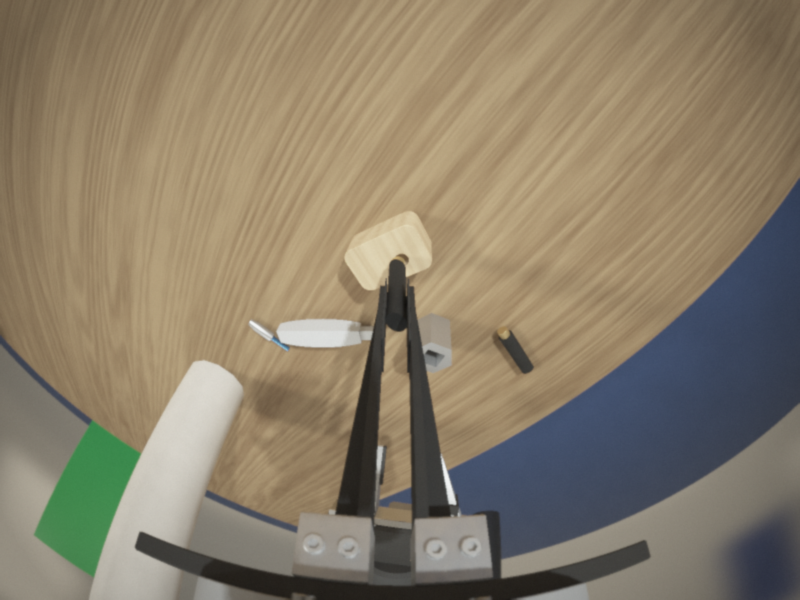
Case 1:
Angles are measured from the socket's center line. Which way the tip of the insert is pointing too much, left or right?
It points too much to the left.
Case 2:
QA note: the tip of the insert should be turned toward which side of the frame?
Right
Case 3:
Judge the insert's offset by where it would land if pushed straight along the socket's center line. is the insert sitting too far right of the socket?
no
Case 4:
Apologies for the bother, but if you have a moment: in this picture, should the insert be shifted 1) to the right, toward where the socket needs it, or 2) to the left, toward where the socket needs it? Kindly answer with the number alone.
1
